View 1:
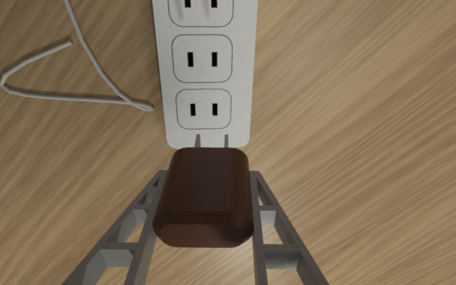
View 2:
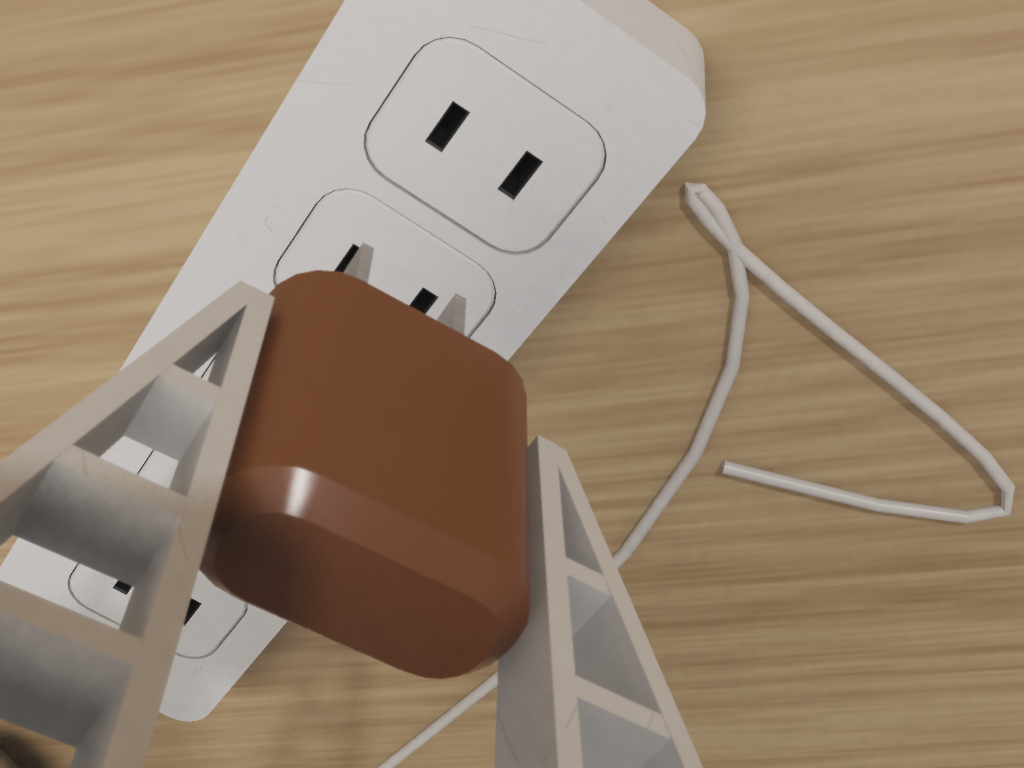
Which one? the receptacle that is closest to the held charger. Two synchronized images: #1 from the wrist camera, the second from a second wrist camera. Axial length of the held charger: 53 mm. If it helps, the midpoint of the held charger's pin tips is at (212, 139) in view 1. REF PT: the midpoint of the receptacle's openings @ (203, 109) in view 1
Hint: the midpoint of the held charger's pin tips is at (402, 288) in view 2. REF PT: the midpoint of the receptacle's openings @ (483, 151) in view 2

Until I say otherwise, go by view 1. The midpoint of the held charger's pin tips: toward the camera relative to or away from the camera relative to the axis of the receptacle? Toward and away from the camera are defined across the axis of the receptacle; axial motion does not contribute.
toward

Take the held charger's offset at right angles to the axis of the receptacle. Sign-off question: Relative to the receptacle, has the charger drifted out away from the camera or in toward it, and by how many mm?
In toward the camera, 2 mm

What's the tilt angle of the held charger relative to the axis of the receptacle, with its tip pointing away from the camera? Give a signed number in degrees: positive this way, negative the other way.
-4.2

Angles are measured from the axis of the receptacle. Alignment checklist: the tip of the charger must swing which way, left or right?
left

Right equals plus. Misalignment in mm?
4 mm

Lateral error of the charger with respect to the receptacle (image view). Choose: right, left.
Right
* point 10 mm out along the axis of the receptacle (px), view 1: (203, 117)
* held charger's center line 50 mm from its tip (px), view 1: (203, 227)
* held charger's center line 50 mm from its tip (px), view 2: (362, 573)
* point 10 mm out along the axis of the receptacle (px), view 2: (474, 182)
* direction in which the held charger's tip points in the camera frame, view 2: [0.00, -0.56, 0.83]
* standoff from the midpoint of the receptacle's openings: 40 mm
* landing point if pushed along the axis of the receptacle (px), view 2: (451, 148)
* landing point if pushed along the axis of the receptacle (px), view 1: (210, 105)

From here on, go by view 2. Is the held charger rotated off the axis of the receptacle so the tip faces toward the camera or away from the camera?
away

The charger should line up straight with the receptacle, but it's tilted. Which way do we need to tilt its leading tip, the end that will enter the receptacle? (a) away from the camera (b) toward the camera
b

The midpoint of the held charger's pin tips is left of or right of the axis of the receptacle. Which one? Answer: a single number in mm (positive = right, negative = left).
-5

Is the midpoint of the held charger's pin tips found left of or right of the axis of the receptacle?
left
